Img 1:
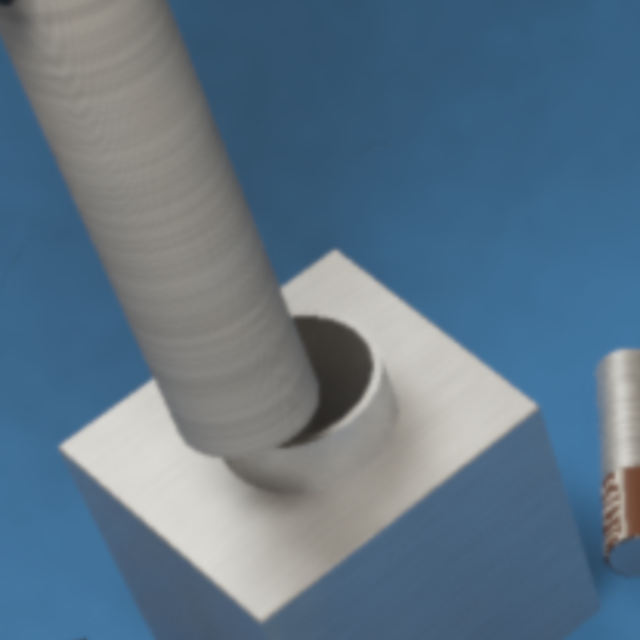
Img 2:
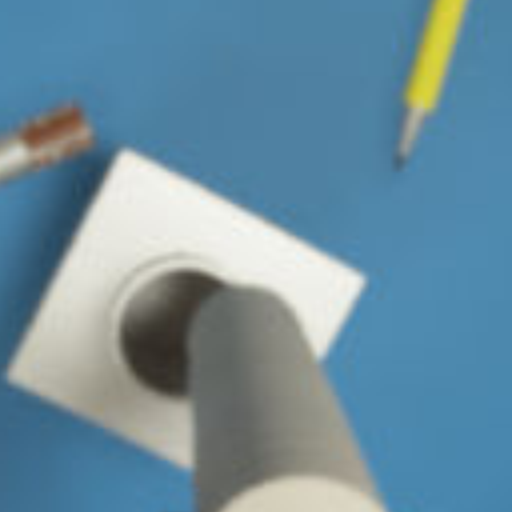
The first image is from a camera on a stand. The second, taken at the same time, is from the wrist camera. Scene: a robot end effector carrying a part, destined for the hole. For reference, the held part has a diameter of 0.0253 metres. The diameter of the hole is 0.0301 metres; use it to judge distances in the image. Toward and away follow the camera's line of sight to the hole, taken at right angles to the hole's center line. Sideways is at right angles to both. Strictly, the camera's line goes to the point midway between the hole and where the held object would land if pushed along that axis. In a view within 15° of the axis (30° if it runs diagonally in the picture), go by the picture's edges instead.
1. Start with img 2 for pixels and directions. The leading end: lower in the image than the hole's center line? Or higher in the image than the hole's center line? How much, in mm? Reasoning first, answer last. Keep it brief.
Leading end at [246, 340], hole at [184, 333]
Gap along the axis ≈ 7.6 mm
Pushed straight in, it lands at [242, 334]
Its miss has a component of 0.6 px toward the bottom of the picture
Scale that way ≈ 4.41 px/mm
Offset = 0.6 / 4.41 = 0.1 mm
Answer: Lower, 0.1 mm

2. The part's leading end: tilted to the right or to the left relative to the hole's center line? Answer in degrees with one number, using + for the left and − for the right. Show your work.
Leading end at [246, 340]
50 mm back along its center line: [262, 409]
If it were straight, that would be at [280, 394]
The difference has a component of 17.0 px to the left
At about 5.64 px/mm, that's 17.0 / 5.64 = 3.0 mm
Its back end leans asin(3.0 / 50) = 3° that way, so its leading end points to the right
Answer: -3

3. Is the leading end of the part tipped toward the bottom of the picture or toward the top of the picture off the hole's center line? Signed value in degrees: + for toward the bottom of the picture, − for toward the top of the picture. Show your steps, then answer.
Leading end at [246, 340]
50 mm back along its center line: [262, 409]
If it were straight, that would be at [280, 394]
The difference has a component of 15.3 px toward the bottom of the picture
At about 5.55 px/mm, that's 15.3 / 5.55 = 2.8 mm
Its back end leans asin(2.8 / 50) = 3° that way, so its leading end points toward the top of the picture
Answer: -3
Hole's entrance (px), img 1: [290, 378]
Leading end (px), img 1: [247, 406]
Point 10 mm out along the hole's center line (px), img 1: [276, 342]
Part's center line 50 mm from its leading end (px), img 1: [162, 202]
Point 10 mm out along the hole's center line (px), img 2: [187, 341]
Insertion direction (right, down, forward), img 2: [0.00, -0.24, 0.97]
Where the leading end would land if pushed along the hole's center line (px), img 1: [258, 432]
